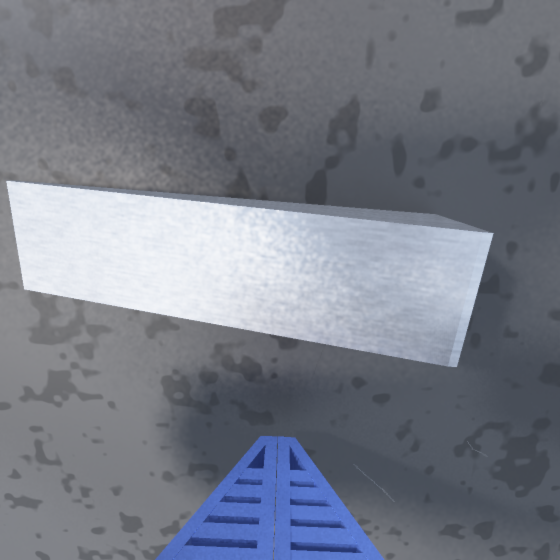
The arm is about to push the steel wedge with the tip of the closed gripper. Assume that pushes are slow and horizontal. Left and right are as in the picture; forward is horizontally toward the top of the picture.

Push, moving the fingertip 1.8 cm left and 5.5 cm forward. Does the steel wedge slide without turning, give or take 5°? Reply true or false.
false

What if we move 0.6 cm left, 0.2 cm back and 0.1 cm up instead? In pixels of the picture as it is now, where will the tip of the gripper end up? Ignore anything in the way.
(257, 459)

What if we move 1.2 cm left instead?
(236, 448)

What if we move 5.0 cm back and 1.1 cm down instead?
(278, 531)
